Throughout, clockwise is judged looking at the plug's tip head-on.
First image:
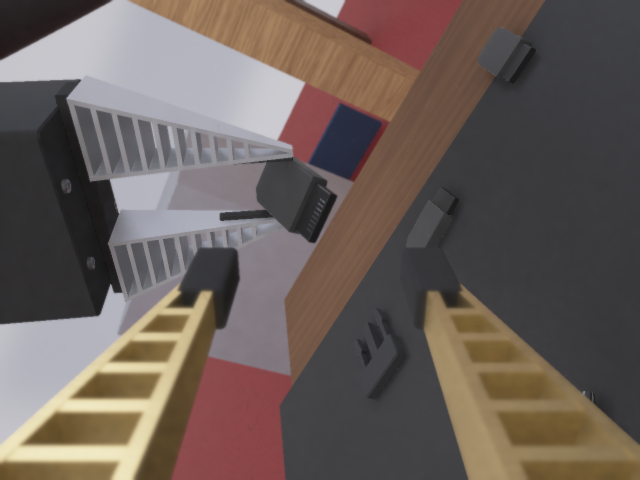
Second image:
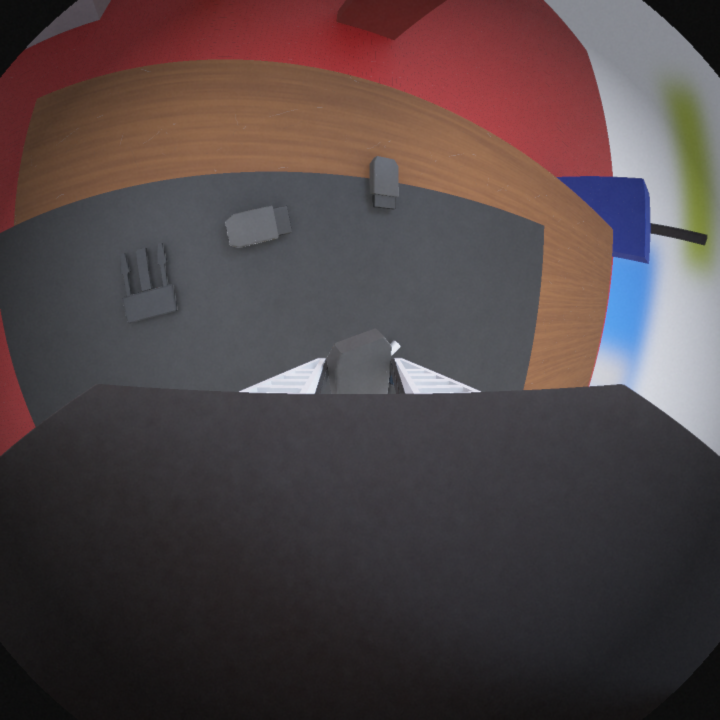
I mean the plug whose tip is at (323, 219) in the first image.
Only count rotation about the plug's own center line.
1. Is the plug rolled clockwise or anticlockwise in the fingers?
clockwise
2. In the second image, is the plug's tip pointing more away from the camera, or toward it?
away
